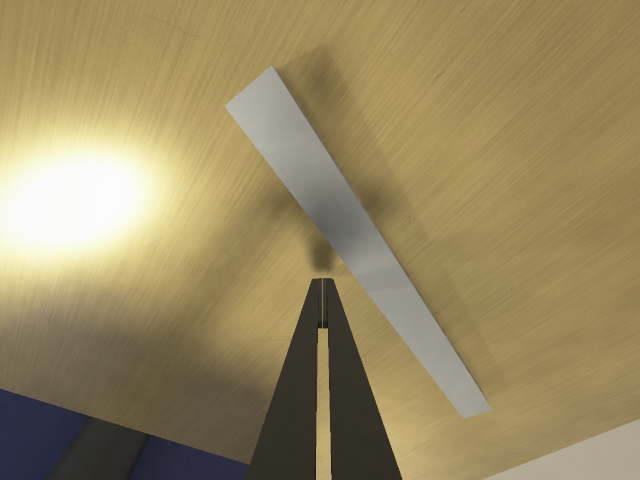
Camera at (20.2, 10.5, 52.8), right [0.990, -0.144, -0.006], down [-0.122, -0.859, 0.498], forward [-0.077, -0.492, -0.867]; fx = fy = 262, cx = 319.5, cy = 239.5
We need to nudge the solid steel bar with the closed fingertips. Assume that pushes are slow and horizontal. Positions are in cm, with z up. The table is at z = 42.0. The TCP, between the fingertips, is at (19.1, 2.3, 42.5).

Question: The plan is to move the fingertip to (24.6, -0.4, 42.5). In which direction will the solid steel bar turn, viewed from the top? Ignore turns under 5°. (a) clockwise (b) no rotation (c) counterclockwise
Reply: b

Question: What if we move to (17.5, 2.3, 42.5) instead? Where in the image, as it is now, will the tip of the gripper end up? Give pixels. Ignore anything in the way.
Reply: (292, 284)

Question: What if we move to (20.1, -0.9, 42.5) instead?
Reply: (348, 324)

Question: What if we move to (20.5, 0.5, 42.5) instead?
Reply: (353, 304)

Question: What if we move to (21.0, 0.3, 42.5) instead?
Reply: (364, 307)
